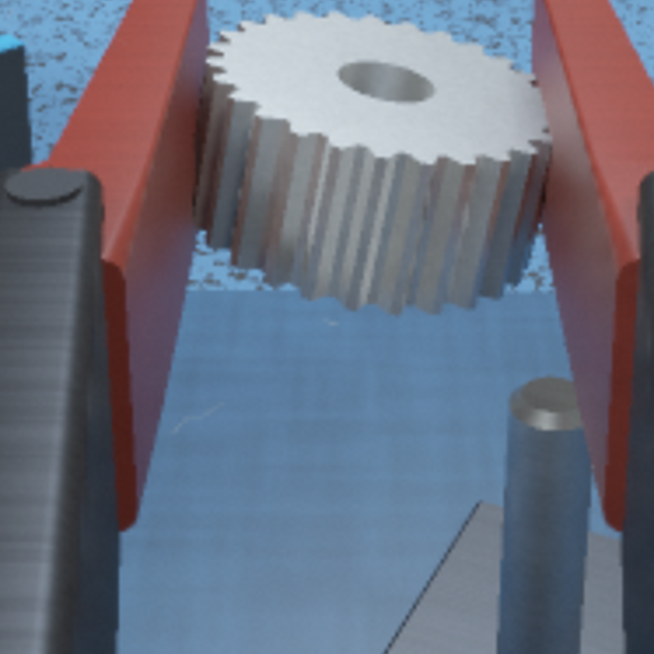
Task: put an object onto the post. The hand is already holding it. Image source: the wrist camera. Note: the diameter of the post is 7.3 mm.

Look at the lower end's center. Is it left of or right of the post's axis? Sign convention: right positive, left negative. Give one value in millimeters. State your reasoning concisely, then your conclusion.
Lower end at (357, 222), post at (553, 394)
Gap along the axis ≈ 10.7 mm
Pushed straight on, it lands at (356, 329)
Its miss has a component of 198.8 px left
Scale that way ≈ 11.73 px/mm
Offset = 198.8 / 11.73 = 16.9 mm
So: -16.9
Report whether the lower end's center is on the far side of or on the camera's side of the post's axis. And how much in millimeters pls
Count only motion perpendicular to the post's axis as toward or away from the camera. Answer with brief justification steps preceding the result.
Lower end at (357, 222), post at (553, 394)
Gap along the axis ≈ 10.7 mm
Pushed straight on, it lands at (356, 329)
Its miss has a component of 56.0 px away from the camera
Scale that way ≈ 6.45 px/mm
Offset = 56.0 / 6.45 = 8.7 mm
So: Far side, 8.7 mm
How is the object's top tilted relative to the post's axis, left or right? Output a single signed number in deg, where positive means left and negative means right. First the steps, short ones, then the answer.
Lower end at (357, 222)
10 mm back along its center line: (379, 116)
If it were straight, that would be at (358, 116)
The difference has a component of 20.3 px right
At about 11.95 px/mm, that's 20.3 / 11.95 = 1.7 mm
Its top leans asin(1.7 / 10) = 10° that way, so its lower end points left
So: -10
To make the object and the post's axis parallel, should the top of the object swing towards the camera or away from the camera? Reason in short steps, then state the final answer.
If it were straight, the object would be seen about 62° from end-on
It's seen about 63° from end-on
Its top leans 63 - 62 = 1° away from the camera, so its lower end points towards the camera
So: Towards
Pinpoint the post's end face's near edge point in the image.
(554, 412)
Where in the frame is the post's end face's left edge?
(521, 392)
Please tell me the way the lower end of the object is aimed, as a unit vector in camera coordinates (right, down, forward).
[-0.18, 0.92, 0.35]
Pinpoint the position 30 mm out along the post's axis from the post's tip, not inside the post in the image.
(573, 60)
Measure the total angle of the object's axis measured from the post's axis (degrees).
10°
